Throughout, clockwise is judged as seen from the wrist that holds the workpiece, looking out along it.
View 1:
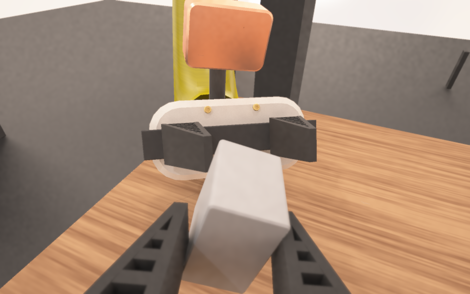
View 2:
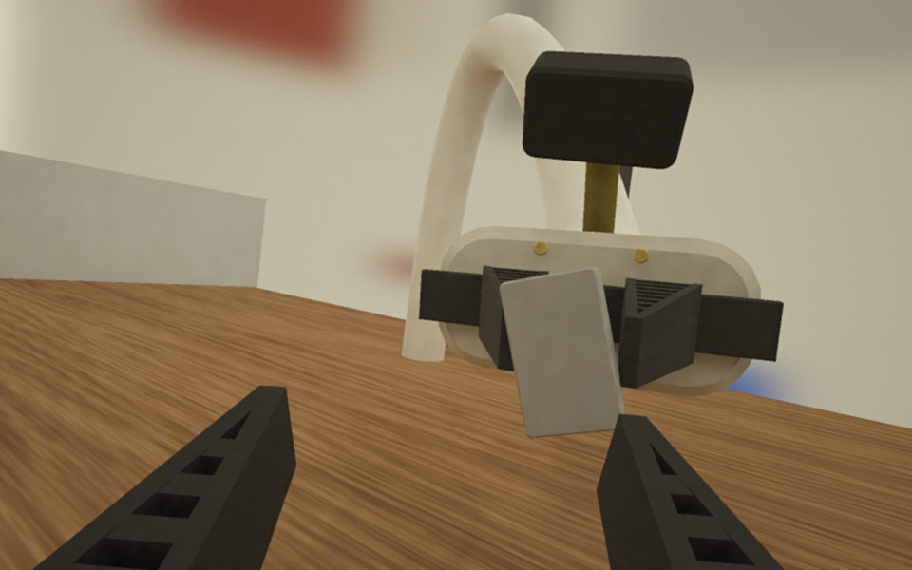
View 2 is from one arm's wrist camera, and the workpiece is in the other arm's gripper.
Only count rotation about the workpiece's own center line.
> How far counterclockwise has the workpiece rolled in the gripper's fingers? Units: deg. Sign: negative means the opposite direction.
-15

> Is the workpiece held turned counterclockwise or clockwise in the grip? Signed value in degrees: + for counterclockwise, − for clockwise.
-15
